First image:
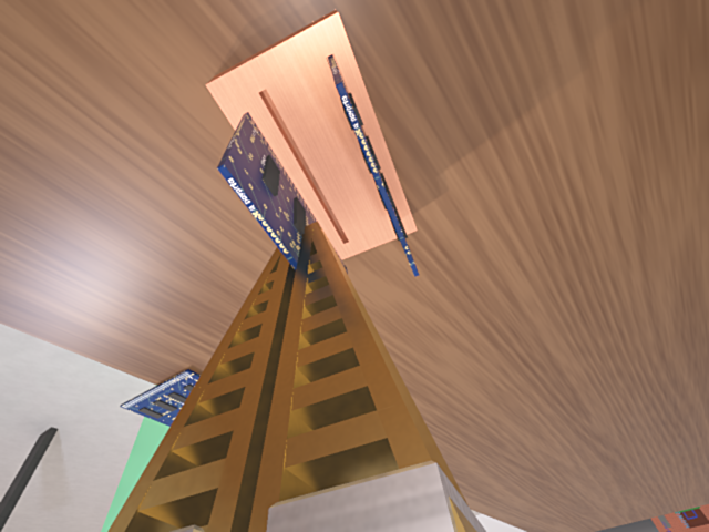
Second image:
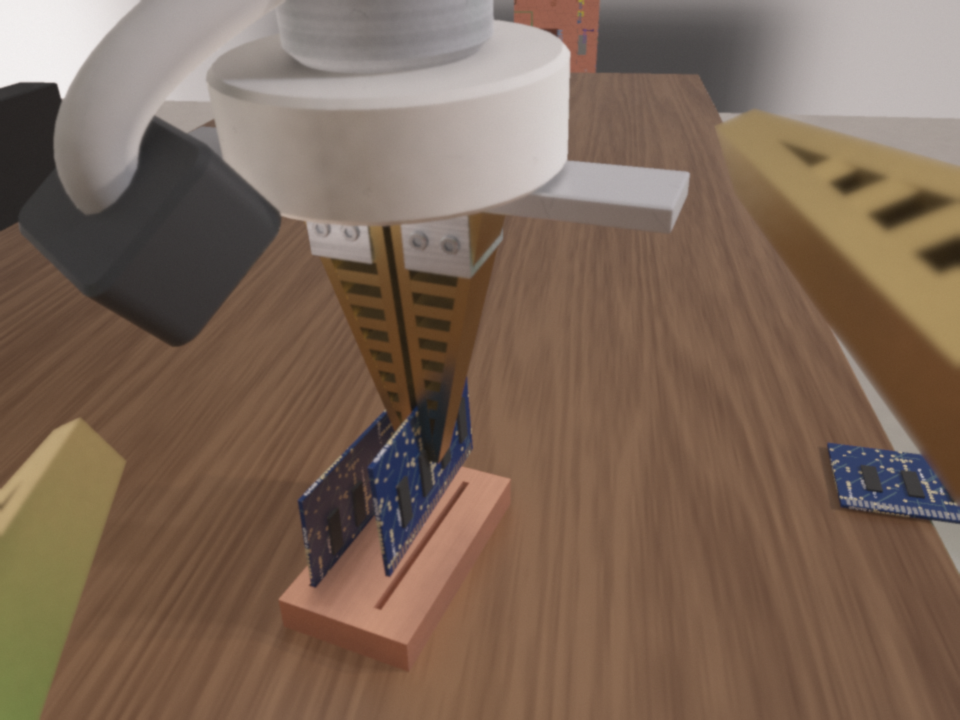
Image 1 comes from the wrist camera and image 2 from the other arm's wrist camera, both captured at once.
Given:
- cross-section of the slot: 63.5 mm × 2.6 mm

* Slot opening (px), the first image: (311, 179)
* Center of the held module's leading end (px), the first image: (303, 203)
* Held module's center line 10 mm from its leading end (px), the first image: (304, 218)
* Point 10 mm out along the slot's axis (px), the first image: (311, 192)
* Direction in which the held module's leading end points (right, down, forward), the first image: [-0.12, -0.60, 0.79]
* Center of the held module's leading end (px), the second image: (433, 506)
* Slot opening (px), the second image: (426, 539)
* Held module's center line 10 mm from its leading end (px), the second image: (430, 481)
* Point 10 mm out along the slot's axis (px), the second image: (424, 515)
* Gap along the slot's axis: 14.2 mm
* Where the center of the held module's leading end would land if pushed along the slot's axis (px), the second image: (435, 541)
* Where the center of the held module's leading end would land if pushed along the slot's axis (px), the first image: (303, 183)

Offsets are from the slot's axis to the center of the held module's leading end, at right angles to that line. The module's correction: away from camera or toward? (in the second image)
Away from the camera.

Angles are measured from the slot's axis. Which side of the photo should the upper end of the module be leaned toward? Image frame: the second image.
The right.

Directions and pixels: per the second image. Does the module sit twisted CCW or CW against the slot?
It sits twisted 2° CCW.

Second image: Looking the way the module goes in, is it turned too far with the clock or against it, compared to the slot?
Against it

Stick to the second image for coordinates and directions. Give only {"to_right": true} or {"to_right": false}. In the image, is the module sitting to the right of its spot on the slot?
{"to_right": true}

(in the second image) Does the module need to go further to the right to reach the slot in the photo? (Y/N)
N

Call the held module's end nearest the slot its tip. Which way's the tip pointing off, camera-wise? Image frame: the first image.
Away from the camera.

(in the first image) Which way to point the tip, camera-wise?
Toward the camera.
